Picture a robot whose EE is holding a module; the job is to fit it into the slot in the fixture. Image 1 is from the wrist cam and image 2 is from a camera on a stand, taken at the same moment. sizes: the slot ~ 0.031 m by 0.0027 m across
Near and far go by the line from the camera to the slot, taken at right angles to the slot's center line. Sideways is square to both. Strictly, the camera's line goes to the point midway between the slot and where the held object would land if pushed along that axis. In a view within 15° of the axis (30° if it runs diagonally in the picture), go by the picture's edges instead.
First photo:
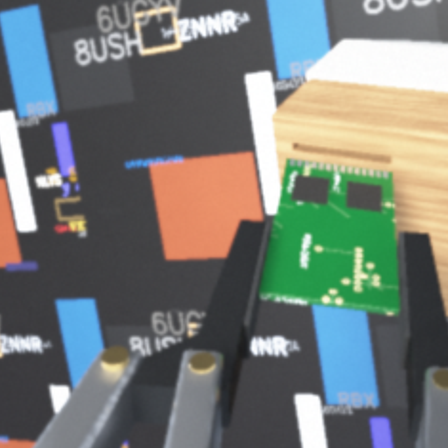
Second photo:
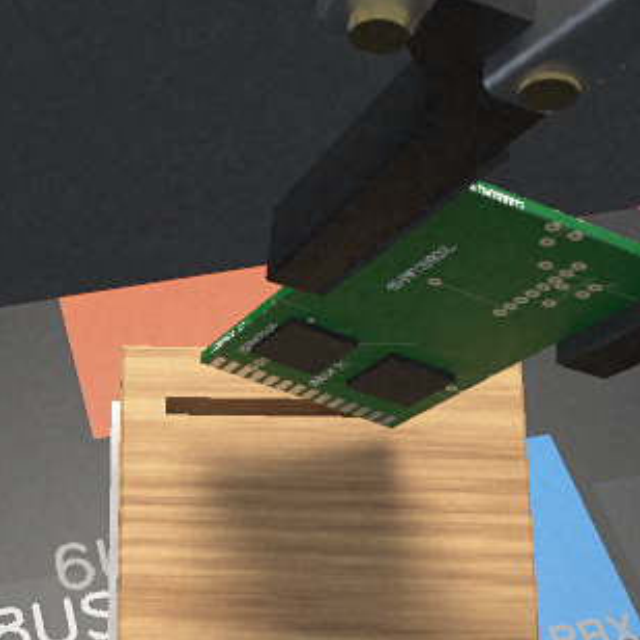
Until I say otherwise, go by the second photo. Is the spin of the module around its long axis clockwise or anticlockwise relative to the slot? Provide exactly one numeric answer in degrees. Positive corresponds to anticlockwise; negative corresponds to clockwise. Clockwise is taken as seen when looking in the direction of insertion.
-11
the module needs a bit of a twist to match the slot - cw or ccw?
ccw
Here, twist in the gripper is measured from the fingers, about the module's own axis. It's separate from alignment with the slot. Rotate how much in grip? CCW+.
+4°
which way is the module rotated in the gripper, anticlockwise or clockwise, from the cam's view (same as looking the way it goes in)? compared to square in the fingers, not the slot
clockwise
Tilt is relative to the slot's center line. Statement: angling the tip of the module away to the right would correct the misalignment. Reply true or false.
true
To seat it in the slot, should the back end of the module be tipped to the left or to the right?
left
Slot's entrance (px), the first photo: (340, 153)
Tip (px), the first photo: (339, 166)
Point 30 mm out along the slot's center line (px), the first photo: (297, 206)
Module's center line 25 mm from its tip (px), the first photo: (335, 216)
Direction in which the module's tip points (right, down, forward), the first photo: [0.02, -0.52, 0.85]
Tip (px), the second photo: (297, 391)
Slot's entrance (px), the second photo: (273, 407)
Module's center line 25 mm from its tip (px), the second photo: (391, 330)
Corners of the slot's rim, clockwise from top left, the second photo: (165, 396), (382, 399), (383, 417), (165, 414)
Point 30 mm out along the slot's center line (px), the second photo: (299, 329)
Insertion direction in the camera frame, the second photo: [0.05, 0.28, 0.96]
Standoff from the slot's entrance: 7.4 mm
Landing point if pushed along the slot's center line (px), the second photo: (291, 408)
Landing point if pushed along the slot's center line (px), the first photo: (349, 154)
